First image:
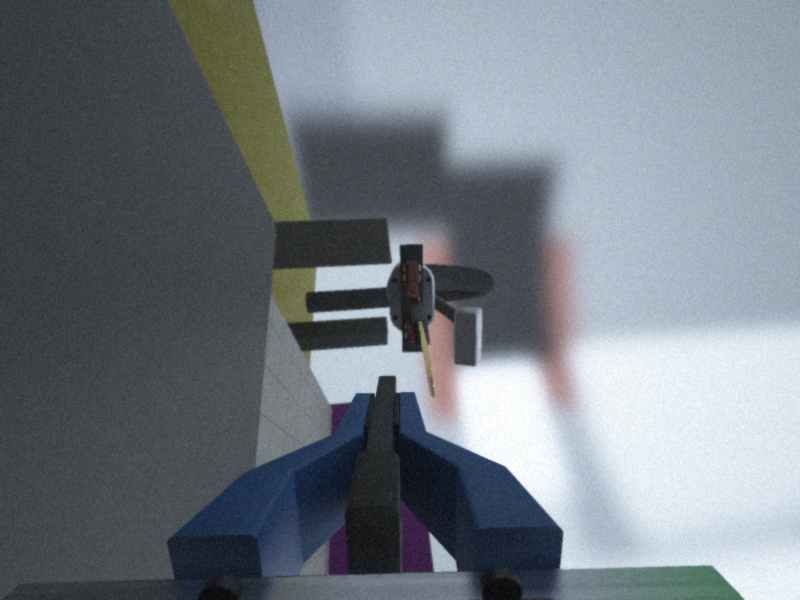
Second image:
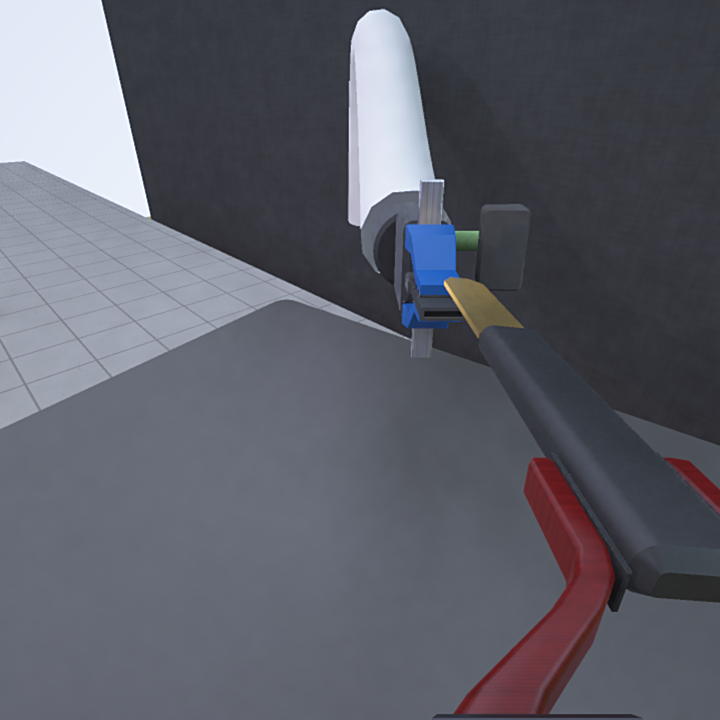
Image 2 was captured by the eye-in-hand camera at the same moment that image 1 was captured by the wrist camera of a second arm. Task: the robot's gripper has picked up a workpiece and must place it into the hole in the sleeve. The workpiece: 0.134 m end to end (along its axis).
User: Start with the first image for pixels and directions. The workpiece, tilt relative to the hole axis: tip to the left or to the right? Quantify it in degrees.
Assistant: 0°
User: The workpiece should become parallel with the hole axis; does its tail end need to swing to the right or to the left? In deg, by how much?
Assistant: 0°
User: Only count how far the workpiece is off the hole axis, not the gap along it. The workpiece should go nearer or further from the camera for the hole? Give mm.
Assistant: Further, 4 mm.
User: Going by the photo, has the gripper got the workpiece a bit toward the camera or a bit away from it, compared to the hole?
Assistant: A bit toward the camera, 4 mm.
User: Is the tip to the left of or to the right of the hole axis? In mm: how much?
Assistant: Right, 15 mm
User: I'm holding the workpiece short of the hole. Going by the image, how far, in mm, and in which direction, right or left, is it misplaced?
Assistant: 15 mm, right
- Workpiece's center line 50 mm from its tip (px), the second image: (494, 323)
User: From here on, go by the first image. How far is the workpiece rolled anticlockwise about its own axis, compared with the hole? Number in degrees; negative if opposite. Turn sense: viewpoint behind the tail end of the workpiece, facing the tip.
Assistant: -6
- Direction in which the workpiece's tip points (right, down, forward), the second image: [0.00, -0.41, 0.91]
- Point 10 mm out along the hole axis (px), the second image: (448, 323)
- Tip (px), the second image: (459, 278)
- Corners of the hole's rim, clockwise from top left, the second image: (424, 311), (463, 311), (462, 317), (424, 317)
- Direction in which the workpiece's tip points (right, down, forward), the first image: [0.00, 0.19, -0.98]
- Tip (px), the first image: (432, 387)
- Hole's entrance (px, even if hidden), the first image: (388, 401)
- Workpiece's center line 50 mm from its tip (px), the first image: (423, 341)
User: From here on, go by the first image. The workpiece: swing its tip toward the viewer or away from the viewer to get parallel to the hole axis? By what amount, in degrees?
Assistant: 0°
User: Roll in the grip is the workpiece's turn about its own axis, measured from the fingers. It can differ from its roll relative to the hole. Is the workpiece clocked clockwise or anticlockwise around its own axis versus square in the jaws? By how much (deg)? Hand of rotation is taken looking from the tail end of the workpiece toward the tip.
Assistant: Clockwise, 6°
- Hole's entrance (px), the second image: (443, 314)
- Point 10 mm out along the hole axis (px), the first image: (389, 388)
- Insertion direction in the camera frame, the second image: [0.00, -0.41, 0.91]
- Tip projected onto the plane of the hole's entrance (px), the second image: (459, 278)
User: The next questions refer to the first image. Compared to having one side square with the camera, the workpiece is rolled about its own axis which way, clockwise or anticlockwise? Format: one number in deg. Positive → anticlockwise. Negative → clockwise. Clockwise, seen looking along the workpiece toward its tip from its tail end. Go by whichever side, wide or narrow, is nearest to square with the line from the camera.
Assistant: 4
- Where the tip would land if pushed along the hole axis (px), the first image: (432, 387)
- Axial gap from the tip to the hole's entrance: 0 mm
